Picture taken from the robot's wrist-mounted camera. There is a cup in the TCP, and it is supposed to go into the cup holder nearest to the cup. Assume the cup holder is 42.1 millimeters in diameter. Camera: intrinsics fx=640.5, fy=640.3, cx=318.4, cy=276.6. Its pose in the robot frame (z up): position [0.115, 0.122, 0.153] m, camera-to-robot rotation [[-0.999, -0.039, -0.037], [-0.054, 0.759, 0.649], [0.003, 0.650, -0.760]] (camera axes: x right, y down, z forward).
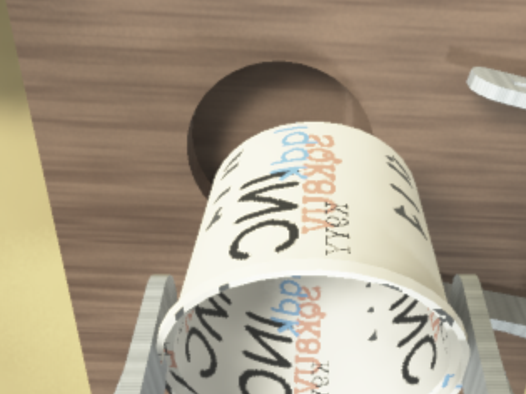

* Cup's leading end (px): [314, 207]
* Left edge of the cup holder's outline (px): [186, 150]
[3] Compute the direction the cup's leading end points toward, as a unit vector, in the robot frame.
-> [0.00, -0.14, -0.99]
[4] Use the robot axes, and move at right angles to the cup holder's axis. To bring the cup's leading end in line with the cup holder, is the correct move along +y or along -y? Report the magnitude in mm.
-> +y, 2 mm
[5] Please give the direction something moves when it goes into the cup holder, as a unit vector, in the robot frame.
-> [0.00, 0.09, -1.00]
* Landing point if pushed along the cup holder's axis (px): [314, 147]
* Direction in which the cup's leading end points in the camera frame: [0.00, -0.75, 0.66]
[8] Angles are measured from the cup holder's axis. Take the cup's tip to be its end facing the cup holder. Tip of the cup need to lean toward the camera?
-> No
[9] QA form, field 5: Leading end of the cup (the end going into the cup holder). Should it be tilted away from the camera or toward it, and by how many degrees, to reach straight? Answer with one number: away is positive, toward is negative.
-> 13°
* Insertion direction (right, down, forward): [-0.01, -0.58, 0.81]
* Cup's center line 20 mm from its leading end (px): [313, 288]
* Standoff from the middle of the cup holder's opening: 27 mm
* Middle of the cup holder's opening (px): [281, 155]
